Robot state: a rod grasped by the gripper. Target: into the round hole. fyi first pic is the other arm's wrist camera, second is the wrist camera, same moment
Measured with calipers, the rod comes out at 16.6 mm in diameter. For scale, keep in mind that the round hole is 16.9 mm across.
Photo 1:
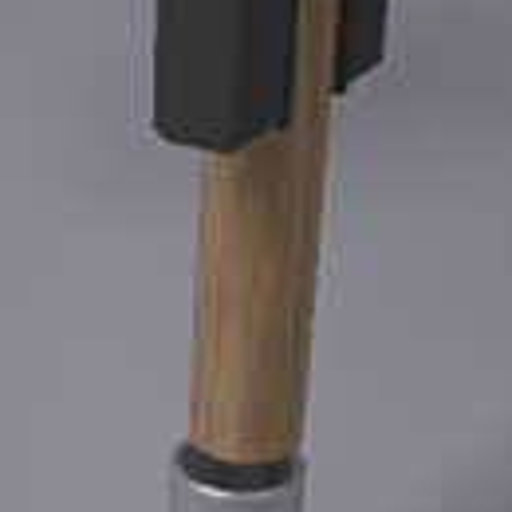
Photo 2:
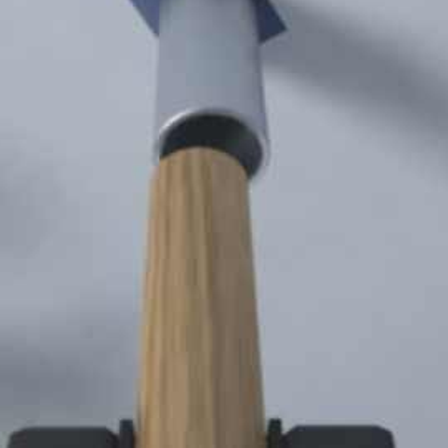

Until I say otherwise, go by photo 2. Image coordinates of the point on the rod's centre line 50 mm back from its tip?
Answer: (200, 439)

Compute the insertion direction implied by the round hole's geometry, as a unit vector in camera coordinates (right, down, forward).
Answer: [0.00, -0.67, 0.74]

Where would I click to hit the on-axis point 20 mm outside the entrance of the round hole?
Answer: (213, 235)

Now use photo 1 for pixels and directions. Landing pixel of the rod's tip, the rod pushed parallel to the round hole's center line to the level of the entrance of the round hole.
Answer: (243, 469)

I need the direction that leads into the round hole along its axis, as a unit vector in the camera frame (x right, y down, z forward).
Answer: [-0.01, 0.82, 0.58]

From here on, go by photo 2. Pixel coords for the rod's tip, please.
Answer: (199, 187)

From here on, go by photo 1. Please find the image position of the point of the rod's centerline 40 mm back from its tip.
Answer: (262, 171)

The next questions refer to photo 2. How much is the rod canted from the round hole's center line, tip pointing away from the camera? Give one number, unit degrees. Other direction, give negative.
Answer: 0

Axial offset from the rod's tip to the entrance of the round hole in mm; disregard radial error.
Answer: 6.0 mm

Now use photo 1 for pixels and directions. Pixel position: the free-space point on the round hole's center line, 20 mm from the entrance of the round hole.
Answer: (246, 337)

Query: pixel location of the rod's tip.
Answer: (245, 433)

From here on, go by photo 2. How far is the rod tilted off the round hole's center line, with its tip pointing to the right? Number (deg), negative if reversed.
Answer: 0

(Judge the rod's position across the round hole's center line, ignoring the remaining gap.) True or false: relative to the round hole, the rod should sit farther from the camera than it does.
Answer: False

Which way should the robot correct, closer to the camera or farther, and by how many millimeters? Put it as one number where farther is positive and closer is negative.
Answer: -1.9 mm

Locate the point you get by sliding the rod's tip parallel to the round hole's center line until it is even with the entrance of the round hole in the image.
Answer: (198, 165)

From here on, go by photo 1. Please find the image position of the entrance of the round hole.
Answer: (238, 459)

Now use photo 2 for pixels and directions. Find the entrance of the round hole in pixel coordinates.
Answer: (211, 156)
